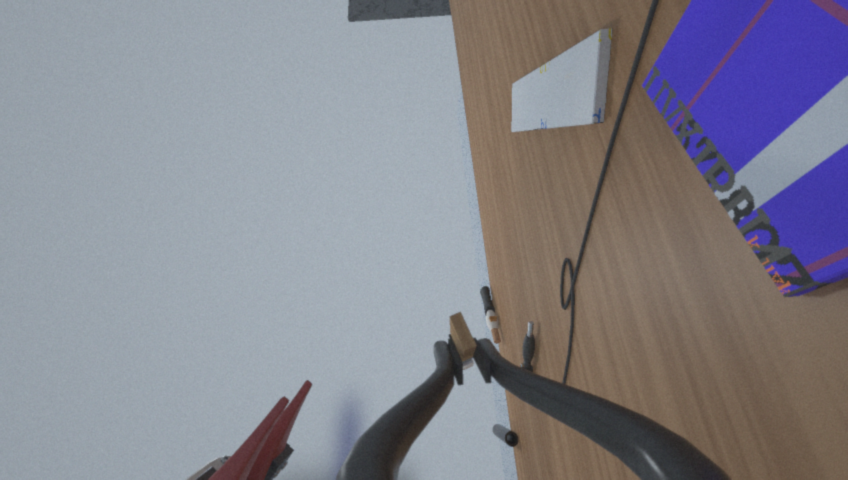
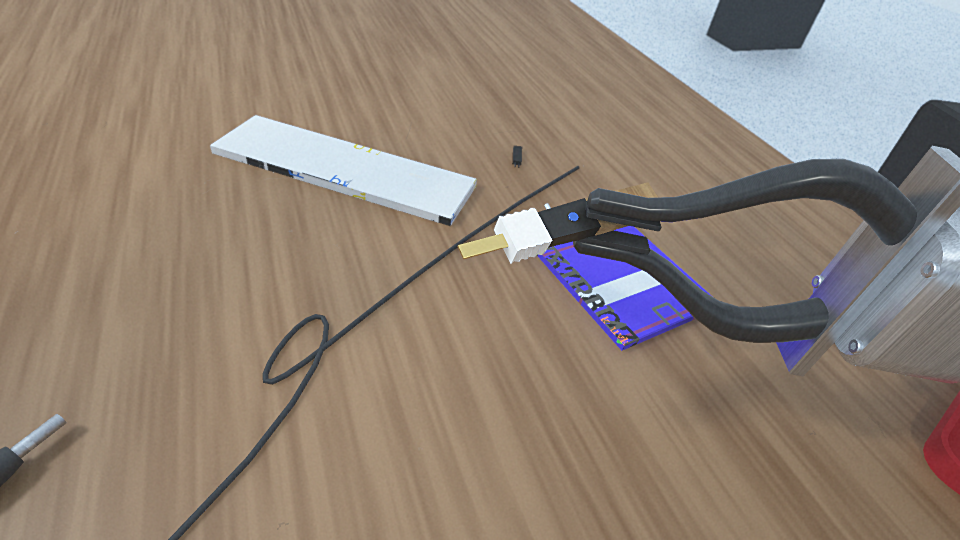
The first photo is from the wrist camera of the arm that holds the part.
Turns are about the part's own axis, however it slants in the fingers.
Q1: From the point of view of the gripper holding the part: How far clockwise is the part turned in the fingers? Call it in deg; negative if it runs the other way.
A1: -18.3
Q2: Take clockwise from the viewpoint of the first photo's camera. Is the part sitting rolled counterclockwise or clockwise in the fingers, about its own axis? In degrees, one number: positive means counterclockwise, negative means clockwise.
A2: 18.3
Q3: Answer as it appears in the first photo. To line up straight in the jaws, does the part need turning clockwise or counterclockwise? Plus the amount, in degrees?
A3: Clockwise, 18.3°
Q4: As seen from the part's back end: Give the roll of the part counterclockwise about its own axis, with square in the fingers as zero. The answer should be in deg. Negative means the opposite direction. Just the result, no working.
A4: 18.3
